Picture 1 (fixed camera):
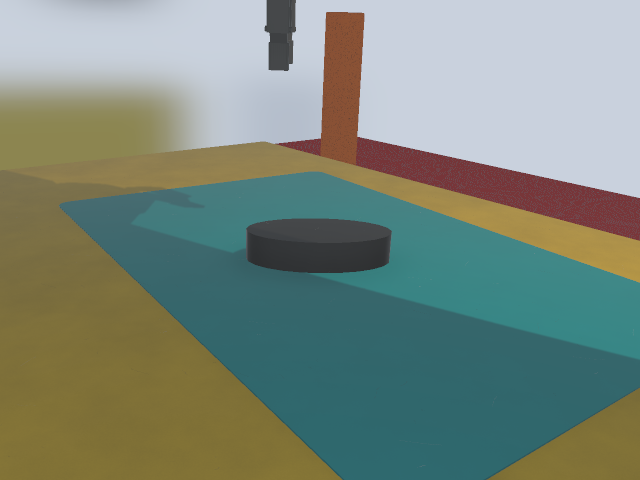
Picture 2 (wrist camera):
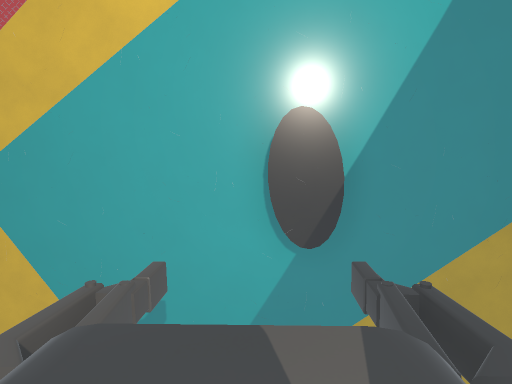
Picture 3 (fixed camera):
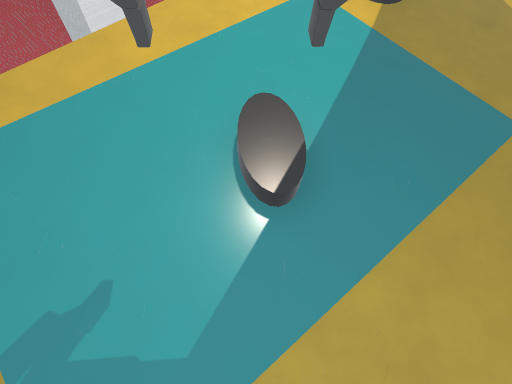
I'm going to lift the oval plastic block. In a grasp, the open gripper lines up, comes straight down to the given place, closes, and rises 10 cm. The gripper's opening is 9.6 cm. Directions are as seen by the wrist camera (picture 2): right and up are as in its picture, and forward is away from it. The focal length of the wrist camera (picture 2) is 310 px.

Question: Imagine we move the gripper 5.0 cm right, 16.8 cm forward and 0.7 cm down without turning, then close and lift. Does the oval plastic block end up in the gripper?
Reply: No.

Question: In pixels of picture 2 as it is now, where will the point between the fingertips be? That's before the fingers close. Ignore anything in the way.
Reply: (303, 240)

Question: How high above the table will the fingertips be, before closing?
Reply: 0.6 cm
